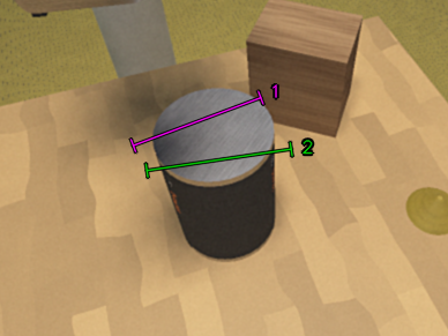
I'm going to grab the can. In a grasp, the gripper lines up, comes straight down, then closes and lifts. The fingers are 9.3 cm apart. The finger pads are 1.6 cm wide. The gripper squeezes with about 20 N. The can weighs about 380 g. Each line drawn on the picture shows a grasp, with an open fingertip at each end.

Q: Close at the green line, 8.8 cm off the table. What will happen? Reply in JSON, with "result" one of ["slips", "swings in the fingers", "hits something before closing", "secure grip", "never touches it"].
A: {"result": "secure grip"}
